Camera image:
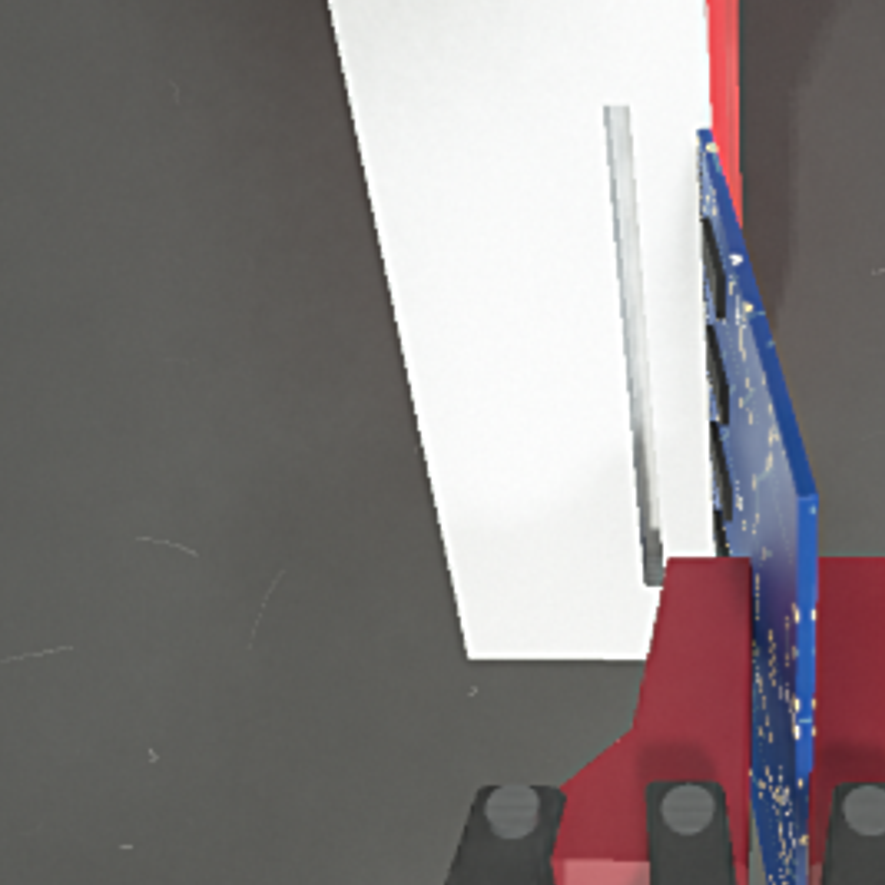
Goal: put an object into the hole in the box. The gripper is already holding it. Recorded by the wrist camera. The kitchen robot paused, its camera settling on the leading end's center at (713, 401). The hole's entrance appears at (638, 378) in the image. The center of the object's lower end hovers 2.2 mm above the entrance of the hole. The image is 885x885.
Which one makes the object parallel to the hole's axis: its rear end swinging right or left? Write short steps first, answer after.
Leading end at (713, 401)
50 mm back along its center line: (782, 709)
If it were straight, that would be at (695, 731)
The difference has a component of 83.7 px right
At about 10.09 px/mm, that's 83.7 / 10.09 = 8.3 mm
Its rear end leans asin(8.3 / 50) = 10° that way, so its leading end points left
Answer: left

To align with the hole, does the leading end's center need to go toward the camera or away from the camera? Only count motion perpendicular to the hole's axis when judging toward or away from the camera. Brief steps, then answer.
Leading end at (713, 401), hole at (638, 378)
Gap along the axis ≈ 2.2 mm
Pushed straight in, it lands at (714, 390)
Its miss has a component of 5.5 px away from the camera
Scale that way ≈ 6.02 px/mm
Offset = 5.5 / 6.02 = 0.9 mm
Answer: toward

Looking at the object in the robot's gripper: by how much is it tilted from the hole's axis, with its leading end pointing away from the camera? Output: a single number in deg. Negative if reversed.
+4

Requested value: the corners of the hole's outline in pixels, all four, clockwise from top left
(602, 106), (630, 106), (665, 584), (643, 584)

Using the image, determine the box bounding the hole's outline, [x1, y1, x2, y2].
[602, 106, 665, 584]

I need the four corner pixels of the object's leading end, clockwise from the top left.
(696, 141), (711, 140), (727, 604), (716, 606)

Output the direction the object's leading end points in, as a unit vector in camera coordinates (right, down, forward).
[-0.15, -0.60, 0.79]

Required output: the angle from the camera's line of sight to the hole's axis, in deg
40°
